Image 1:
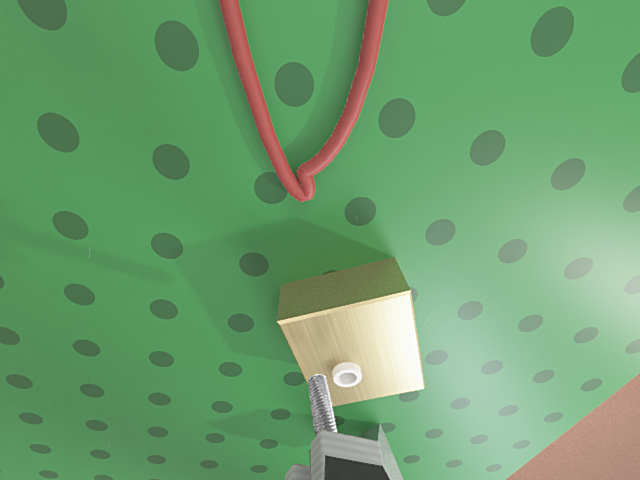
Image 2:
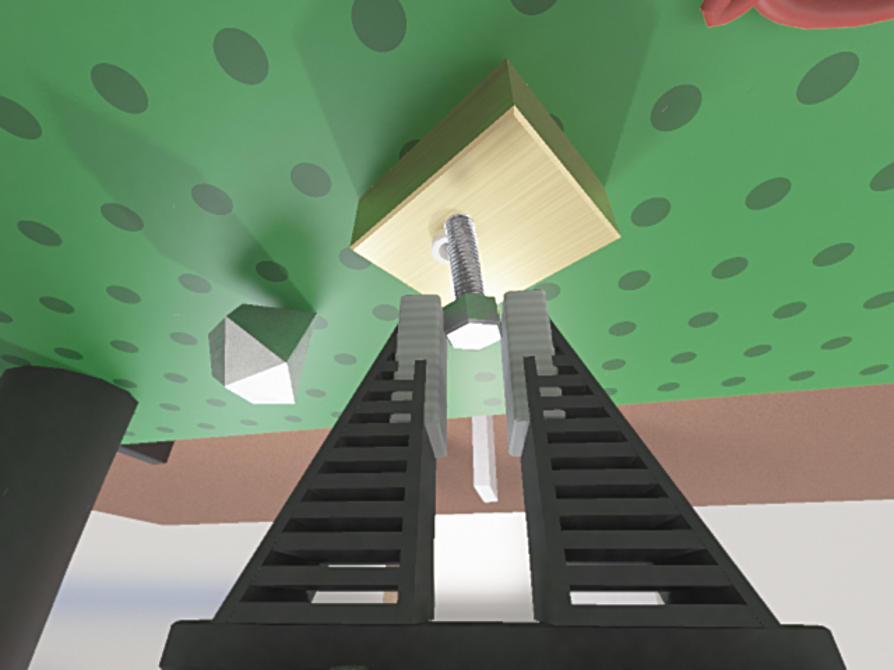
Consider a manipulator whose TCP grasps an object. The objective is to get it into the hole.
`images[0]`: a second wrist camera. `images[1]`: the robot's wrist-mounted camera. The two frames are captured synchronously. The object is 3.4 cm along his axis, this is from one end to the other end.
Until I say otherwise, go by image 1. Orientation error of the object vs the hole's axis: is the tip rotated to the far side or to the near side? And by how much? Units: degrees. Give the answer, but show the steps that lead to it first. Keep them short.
Tip at (316, 379)
20 mm back along its center line: (325, 428)
If it were straight, that would be at (318, 430)
The difference has a component of 0.9 px to the near side
At about 1.53 px/mm, that's 0.9 / 1.53 = 0.6 mm
Its rear end leans asin(0.6 / 20) = 2° that way, so its tip points to the far side
Answer: far side, 2 deg
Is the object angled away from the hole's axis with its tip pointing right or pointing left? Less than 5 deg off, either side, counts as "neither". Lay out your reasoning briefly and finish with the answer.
Tip at (316, 379)
20 mm back along its center line: (325, 428)
If it were straight, that would be at (318, 430)
The difference has a component of 6.7 px right
At about 2.79 px/mm, that's 6.7 / 2.79 = 2.4 mm
Its rear end leans asin(2.4 / 20) = 7° that way, so its tip points left
Answer: left
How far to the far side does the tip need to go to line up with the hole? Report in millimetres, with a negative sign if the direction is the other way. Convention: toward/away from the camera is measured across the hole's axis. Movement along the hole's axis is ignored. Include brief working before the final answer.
Image 1: tip at (316, 379), hole at (347, 378)
Image 2: tip at (459, 223), hole at (452, 251)
Let g be the gap along the axis, d the offset away from image 1's camera, and s the offset to the right in image 1
s ≈ -13.3 mm
In image 1 it looks -0.9 mm out along the axis: 0.82 g + 0.57 d + 0.03 s = -0.9
In image 2 it looks 1.9 mm across the axis (right is positive): -0.85 d + 0.53 s = 1.9
Solving: g = 6.7 mm, d = -10.5 mm
Answer: +10.5
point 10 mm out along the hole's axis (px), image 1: (350, 399)
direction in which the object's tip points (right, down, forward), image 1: [-0.16, -0.46, 0.87]
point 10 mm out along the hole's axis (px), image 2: (452, 275)
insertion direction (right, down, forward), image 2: [0.00, -0.83, 0.55]
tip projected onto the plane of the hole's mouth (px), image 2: (459, 206)
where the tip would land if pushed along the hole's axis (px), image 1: (316, 365)
